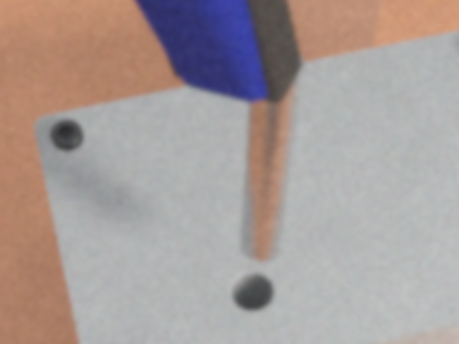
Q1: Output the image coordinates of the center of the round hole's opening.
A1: (252, 291)

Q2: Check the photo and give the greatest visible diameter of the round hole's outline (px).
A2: 42

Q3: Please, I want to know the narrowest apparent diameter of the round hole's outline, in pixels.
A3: 38

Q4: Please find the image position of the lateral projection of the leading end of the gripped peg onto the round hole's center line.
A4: (249, 251)

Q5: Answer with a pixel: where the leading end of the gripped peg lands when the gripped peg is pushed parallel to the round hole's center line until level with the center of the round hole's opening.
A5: (262, 284)

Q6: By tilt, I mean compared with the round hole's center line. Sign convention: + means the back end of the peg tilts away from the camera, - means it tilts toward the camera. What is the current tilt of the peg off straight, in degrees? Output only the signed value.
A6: +8.4

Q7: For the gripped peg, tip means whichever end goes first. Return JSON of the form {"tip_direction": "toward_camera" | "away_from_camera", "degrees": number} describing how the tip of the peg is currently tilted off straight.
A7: {"tip_direction": "toward_camera", "degrees": 8.4}

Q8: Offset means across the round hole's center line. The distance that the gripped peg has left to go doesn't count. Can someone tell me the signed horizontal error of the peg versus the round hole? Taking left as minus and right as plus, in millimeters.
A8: +1.8 mm

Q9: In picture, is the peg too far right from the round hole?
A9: Yes

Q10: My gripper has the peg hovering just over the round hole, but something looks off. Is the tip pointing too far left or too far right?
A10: Too far left.

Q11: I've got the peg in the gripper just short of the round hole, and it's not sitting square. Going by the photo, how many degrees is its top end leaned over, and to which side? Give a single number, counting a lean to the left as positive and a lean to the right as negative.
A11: -4.9°
